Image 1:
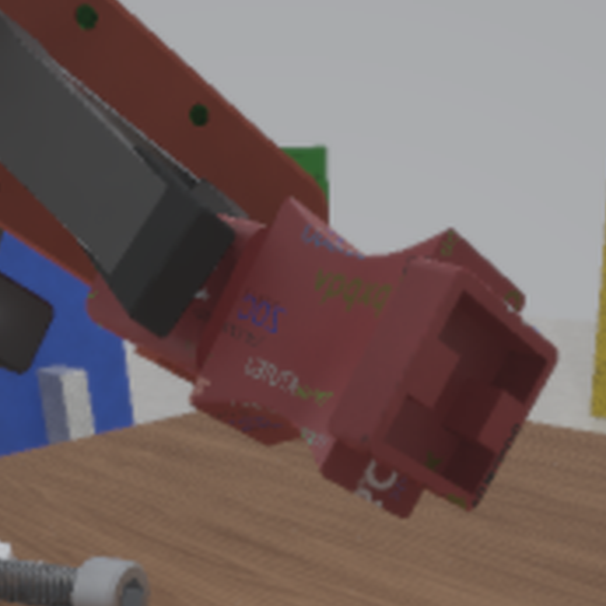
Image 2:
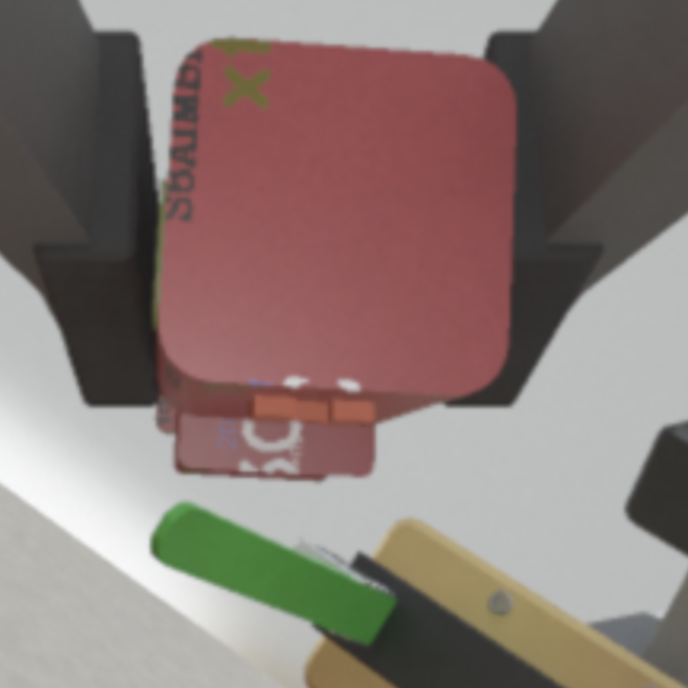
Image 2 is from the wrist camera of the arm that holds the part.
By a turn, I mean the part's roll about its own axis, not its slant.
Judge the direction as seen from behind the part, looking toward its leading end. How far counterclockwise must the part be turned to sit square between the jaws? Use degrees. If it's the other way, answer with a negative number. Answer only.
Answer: 3
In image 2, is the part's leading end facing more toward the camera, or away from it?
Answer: Away
